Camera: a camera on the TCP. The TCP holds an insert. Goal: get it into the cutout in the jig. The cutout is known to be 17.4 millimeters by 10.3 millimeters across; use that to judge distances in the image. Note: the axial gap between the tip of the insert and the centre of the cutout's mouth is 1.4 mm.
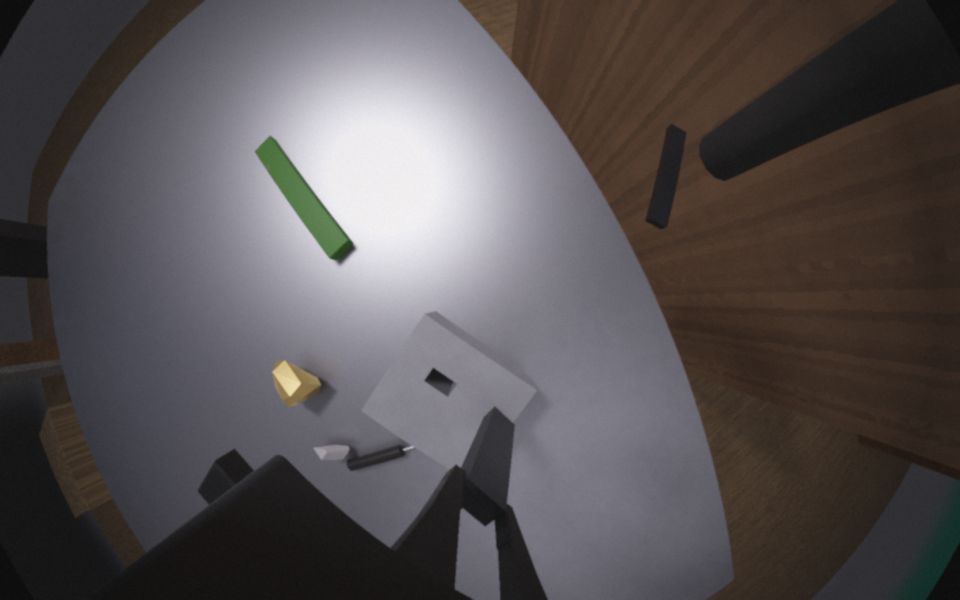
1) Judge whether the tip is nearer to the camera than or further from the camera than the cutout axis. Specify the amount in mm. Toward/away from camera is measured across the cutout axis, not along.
20 mm further
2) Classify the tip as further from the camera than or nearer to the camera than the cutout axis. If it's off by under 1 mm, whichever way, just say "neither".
further
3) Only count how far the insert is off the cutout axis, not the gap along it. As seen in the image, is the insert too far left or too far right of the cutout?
Too far right
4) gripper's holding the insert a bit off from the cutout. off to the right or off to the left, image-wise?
to the right
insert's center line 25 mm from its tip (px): [496, 433]
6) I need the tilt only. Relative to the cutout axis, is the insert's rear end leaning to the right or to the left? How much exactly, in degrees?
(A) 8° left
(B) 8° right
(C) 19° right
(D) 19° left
A
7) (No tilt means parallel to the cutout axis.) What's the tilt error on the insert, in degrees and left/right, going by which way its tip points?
8° right
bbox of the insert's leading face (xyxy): [485, 407, 513, 433]
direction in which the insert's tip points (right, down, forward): [0.13, 0.07, 0.99]
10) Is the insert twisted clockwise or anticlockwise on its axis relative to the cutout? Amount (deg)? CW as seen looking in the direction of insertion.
9° clockwise
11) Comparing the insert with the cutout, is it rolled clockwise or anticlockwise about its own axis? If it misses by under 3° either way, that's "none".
clockwise
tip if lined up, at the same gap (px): [440, 382]
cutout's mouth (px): [440, 382]
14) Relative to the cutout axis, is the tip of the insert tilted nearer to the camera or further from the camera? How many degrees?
4° further
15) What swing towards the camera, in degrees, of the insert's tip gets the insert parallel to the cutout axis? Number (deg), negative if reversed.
4
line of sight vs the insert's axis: 17°
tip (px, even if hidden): [499, 420]
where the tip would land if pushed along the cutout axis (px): [499, 419]
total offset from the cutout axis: 42 mm
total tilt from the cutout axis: 8°
